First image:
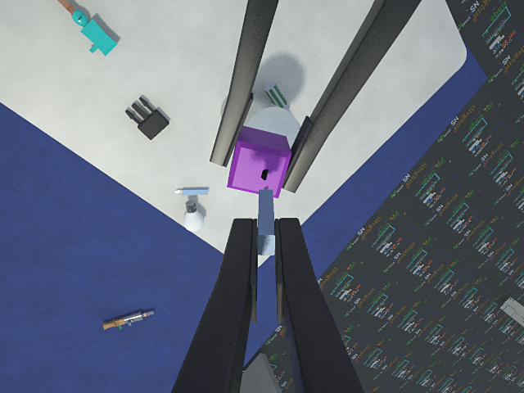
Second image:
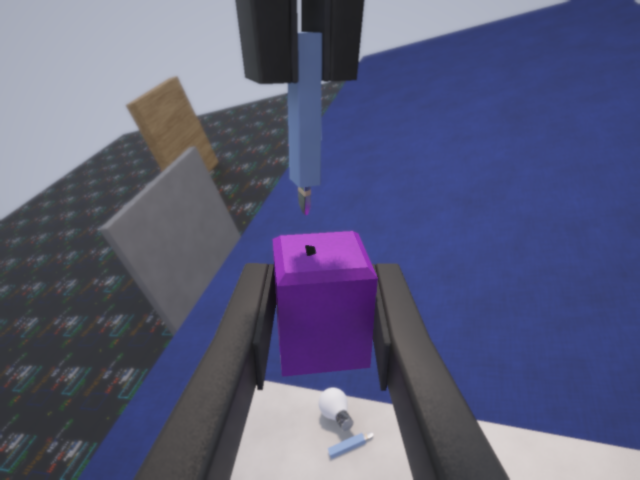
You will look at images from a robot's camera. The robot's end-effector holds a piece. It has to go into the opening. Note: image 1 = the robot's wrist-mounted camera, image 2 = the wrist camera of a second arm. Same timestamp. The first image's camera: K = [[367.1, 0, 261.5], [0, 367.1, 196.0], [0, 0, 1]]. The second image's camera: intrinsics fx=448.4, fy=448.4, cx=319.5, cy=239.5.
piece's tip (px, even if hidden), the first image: (265, 188)

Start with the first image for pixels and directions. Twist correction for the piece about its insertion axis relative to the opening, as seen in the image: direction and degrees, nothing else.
clockwise 14°

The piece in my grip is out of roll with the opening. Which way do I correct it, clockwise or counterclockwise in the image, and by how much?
Clockwise, by 14°.

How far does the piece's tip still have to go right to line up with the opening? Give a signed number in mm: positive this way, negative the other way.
0.0
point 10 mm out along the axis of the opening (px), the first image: (265, 183)
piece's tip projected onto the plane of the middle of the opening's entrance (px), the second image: (305, 244)
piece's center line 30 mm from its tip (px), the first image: (266, 229)
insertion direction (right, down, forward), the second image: [0.00, 0.87, 0.50]
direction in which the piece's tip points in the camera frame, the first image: [0.01, -0.46, 0.89]
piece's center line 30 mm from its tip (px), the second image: (304, 79)
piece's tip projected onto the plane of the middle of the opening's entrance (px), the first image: (265, 181)
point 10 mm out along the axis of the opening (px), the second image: (310, 212)
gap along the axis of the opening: 8.6 mm

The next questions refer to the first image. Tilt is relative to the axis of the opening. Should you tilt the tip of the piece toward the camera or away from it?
away

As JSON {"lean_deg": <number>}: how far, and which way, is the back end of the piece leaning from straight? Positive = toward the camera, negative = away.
{"lean_deg": -3}
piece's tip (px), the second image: (305, 213)

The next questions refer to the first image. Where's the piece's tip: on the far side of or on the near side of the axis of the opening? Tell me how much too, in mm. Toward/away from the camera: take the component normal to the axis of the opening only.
far side, 2.9 mm

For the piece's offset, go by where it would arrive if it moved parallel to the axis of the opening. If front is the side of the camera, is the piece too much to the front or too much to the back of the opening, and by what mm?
Too much to the back, 2.9 mm.
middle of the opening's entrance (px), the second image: (310, 250)
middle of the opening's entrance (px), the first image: (264, 174)

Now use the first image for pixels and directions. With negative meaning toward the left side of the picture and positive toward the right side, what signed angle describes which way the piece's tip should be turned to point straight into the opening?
-2°

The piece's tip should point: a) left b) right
a

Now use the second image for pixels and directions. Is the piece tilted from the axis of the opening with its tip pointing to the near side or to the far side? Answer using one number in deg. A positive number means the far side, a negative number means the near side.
-4
